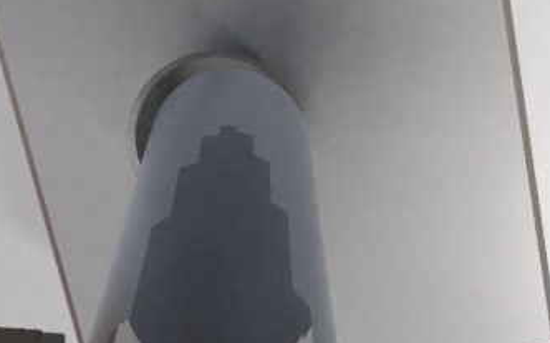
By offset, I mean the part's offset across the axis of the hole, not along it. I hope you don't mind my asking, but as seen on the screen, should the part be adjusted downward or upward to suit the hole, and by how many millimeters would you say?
Downward, 2 mm
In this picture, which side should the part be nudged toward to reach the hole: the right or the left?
It should be nudged toward the left.
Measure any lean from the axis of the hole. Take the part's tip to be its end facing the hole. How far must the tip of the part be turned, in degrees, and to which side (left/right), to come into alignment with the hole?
2.2 degrees, right
